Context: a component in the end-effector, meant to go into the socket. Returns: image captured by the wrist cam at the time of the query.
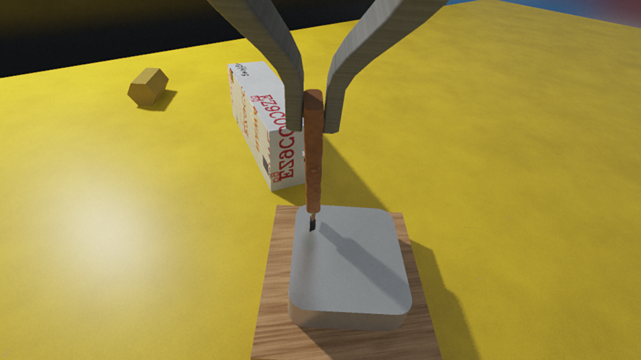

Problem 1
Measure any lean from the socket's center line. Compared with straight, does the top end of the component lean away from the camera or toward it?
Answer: toward

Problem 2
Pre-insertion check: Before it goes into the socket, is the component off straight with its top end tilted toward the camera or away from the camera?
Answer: Its top end is tilted 13° toward the camera.

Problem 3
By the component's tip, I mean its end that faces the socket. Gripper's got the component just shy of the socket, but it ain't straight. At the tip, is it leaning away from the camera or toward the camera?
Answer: Away

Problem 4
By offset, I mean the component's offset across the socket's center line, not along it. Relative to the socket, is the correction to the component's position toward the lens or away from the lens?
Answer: Toward the lens

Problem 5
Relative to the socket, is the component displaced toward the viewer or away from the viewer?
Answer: Away from the viewer

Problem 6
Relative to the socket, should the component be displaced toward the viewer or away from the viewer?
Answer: Toward the viewer

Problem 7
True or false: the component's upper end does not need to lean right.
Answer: false
